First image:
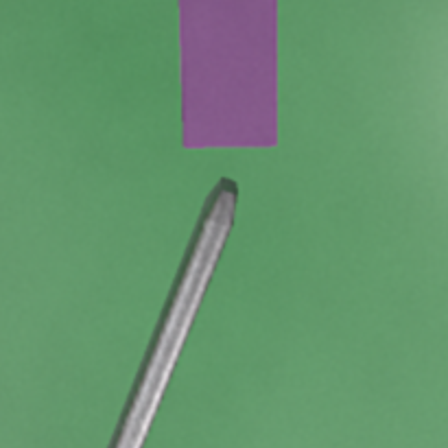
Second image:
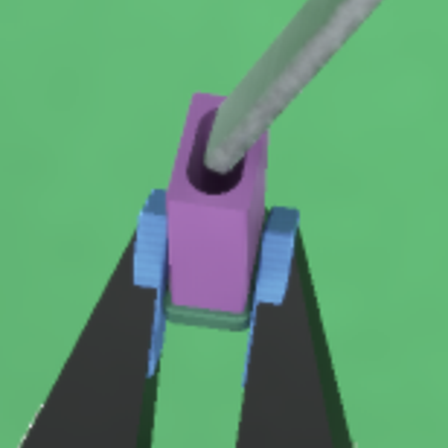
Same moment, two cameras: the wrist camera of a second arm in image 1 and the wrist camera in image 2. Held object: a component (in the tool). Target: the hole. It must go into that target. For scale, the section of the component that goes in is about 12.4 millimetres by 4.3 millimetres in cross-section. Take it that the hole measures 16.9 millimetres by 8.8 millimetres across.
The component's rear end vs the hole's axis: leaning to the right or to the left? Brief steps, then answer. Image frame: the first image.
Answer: Leading end at x=229, y=185
30 mm back along its center line: x=158, y=362
If it were straight, that would be at x=232, y=373
The difference has a component of 73.1 px to the left
At about 6.55 px/mm, that's 73.1 / 6.55 = 11.2 mm
Its rear end leans asin(11.2 / 30) = 22° that way, so its leading end points to the right
Final answer: left
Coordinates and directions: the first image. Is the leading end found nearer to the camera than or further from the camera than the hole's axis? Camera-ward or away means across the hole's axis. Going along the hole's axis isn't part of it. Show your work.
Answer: The first image: leading end at x=229, y=185, hole at x=229, y=129
The second image: leading end at x=215, y=148, hole at x=220, y=149
Let g be the gap along the axis, d the offset away from the first image's camera, and s the offset to the right in the first image
s ≈ -0.2 mm
In the first image it looks 8.1 mm out along the axis: 0.97 g - 0.24 d = 8.1
In the second image it looks 0.2 mm out along the axis: 0.54 g + 0.83 d + 0.16 s = 0.2
Solving: g = 7.3 mm, d = -4.4 mm
Final answer: nearer
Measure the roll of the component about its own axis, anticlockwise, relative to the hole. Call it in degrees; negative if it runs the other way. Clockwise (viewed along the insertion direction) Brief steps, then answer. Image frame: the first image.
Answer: Across its leading end, its midline runs from x=220, y=182 to x=237, y=188
Matched to the hole, that would run from x=220, y=182 to x=237, y=188
So it's rolled about 0°
Final answer: 0
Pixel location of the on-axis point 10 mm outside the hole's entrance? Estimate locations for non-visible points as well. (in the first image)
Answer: x=230, y=194
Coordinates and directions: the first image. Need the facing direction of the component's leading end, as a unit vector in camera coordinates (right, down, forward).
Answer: [0.34, -0.90, -0.27]
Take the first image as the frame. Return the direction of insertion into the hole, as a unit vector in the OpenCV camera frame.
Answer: [-0.03, -0.96, -0.28]
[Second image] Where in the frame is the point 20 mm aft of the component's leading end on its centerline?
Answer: x=267, y=88
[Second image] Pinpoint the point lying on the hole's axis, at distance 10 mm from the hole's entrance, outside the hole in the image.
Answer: x=220, y=114
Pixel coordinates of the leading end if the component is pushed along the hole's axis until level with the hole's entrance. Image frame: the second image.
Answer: x=215, y=173
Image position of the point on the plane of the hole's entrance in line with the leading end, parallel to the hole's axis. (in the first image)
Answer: x=228, y=136
